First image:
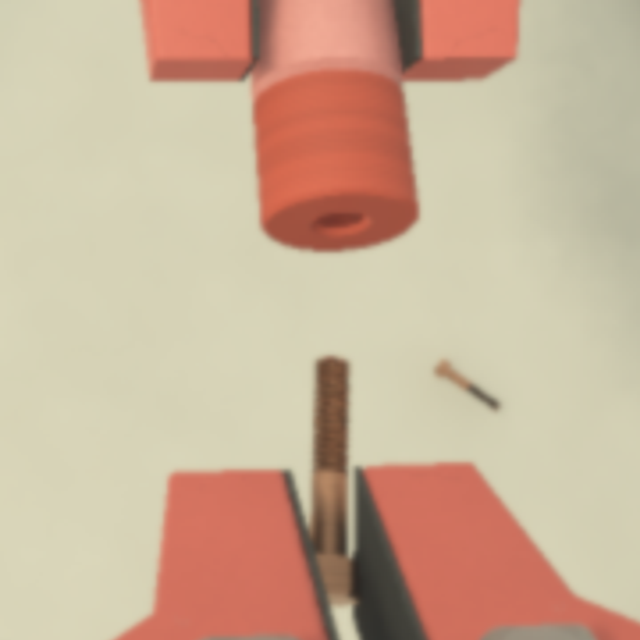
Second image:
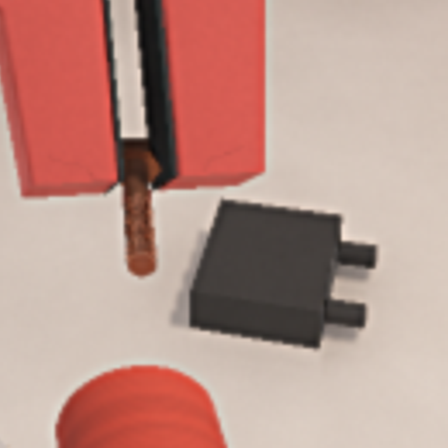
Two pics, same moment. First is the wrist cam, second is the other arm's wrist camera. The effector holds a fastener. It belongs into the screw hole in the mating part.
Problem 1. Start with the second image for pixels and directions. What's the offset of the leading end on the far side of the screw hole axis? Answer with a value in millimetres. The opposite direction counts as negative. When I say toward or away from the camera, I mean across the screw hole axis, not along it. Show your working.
The second image: leading end at (142, 265), screw hole at (135, 424)
The first image: leading end at (332, 362), screw hole at (340, 224)
Let g be the gap along the axis, d the offset away from the second image's camera, and s the offset to the right in the second image
s ≈ 4.1 mm
In the second image it looks 14.1 mm out along the axis: 0.7 g - 0.72 d + 0.02 s = 14.1
In the first image it looks 11.0 mm out along the axis: 0.93 g + 0.35 d - 0.14 s = 11.0
Solving: g = 14.5 mm, d = -5.4 mm
Final answer: -5.4
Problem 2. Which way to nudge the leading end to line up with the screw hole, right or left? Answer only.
left
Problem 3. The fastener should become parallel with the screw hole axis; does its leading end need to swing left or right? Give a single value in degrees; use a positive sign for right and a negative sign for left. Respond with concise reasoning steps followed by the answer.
Leading end at (142, 265)
10 mm back along its center line: (137, 202)
If it were straight, that would be at (125, 205)
The difference has a component of 12.1 px right
At about 9.95 px/mm, that's 12.1 / 9.95 = 1.2 mm
Its tail end leans asin(1.2 / 10) = 7° that way, so its leading end points left
Final answer: 7
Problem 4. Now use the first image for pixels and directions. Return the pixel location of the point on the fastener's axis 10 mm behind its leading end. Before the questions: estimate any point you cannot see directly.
(329, 485)
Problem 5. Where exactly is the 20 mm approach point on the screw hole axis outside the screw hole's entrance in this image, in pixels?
(362, 448)
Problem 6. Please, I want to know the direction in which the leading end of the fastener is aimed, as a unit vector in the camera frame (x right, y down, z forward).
[0.09, -0.84, 0.53]
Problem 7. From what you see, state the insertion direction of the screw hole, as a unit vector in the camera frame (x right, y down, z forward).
[-0.03, -0.87, 0.50]
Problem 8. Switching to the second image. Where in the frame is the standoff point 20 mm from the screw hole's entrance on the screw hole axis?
(103, 284)
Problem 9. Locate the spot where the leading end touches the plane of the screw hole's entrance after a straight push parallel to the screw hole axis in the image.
(170, 368)
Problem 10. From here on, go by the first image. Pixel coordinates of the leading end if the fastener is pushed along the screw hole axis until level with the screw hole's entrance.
(317, 196)
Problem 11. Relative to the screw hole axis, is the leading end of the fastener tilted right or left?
right
